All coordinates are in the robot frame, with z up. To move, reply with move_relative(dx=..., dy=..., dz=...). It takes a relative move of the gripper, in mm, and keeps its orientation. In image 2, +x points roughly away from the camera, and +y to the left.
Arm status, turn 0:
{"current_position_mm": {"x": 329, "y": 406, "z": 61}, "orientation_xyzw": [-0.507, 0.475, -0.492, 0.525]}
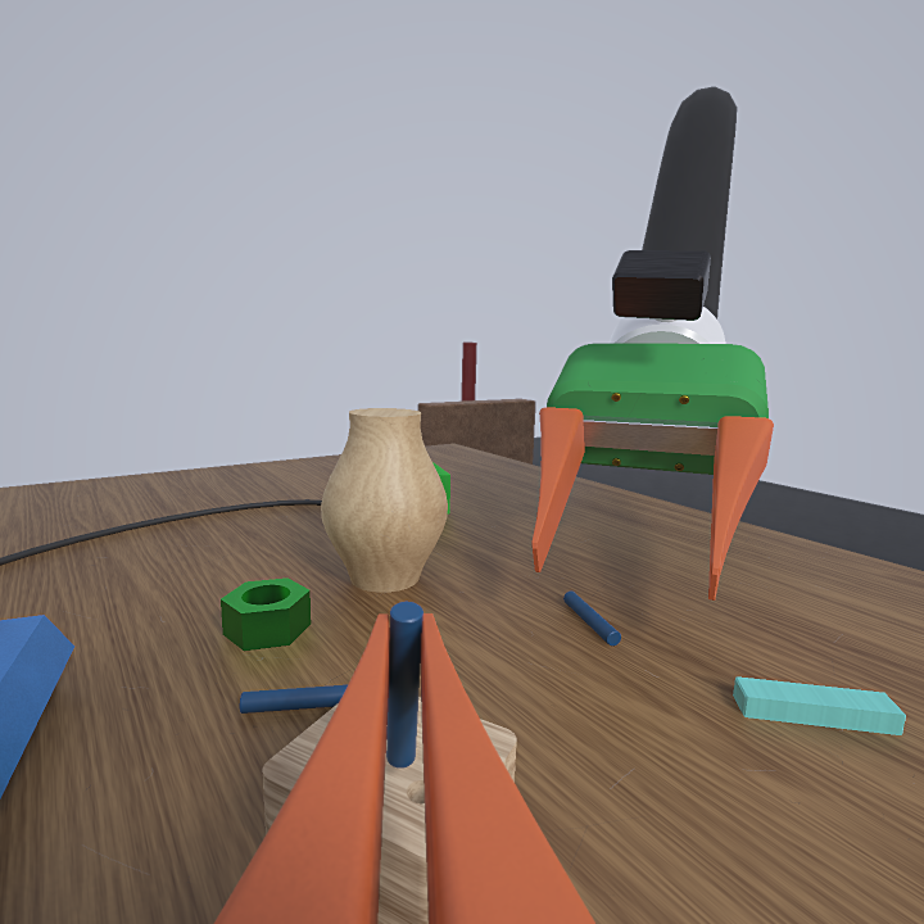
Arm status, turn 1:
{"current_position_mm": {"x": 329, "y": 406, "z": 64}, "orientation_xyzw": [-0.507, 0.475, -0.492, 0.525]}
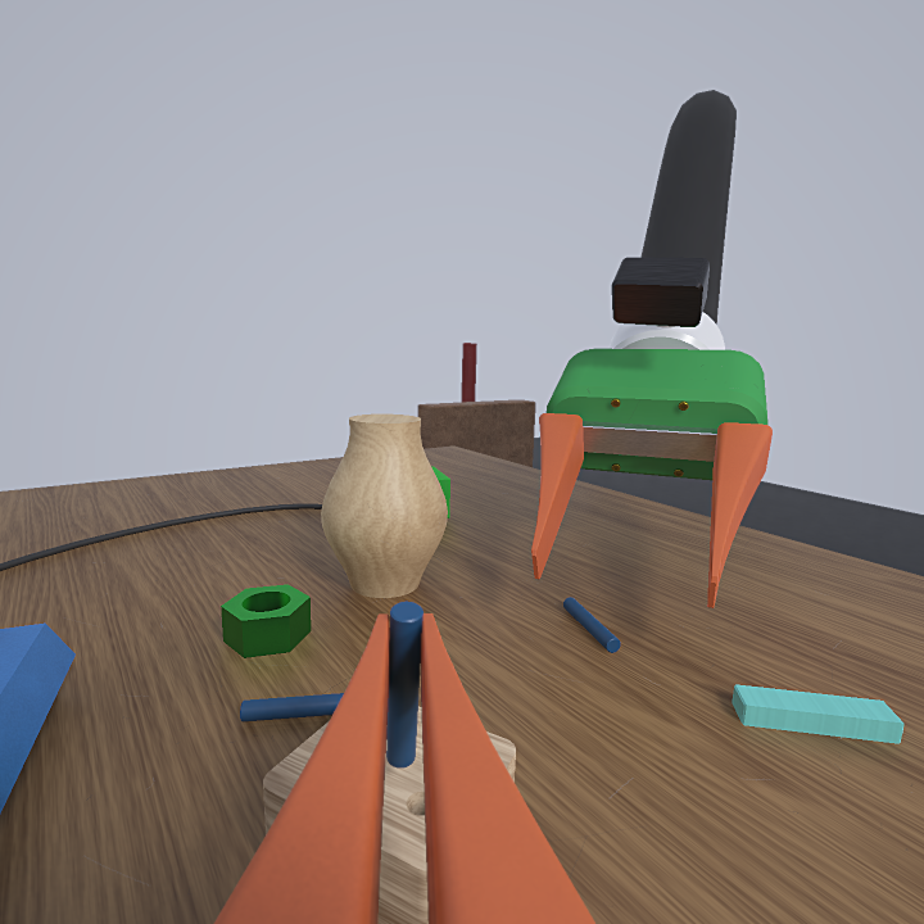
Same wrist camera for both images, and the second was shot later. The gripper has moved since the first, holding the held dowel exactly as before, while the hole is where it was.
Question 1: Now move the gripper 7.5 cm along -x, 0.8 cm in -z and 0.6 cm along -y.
move_relative(dx=-75, dy=-6, dz=-8)

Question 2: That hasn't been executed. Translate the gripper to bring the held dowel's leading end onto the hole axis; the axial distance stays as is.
move_relative(dx=-4, dy=-5, dz=0)
